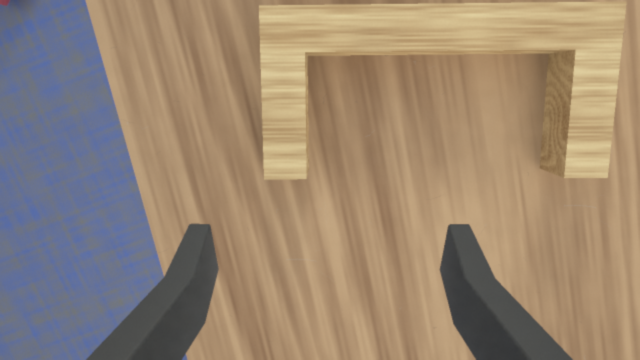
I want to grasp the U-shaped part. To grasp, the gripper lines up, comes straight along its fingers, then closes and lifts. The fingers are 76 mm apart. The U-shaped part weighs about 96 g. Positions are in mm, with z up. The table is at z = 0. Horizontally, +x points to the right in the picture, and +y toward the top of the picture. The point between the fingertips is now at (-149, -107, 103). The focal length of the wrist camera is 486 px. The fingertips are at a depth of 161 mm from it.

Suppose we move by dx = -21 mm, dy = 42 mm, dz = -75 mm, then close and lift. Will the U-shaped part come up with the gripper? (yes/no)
yes
